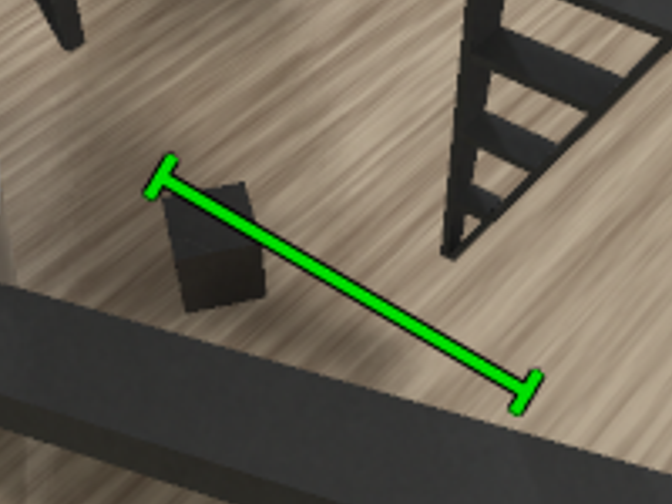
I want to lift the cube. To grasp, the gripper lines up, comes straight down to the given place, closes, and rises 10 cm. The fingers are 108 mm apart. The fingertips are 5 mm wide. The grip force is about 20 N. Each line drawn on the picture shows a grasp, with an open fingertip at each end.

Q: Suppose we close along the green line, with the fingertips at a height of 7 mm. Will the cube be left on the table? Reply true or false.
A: true
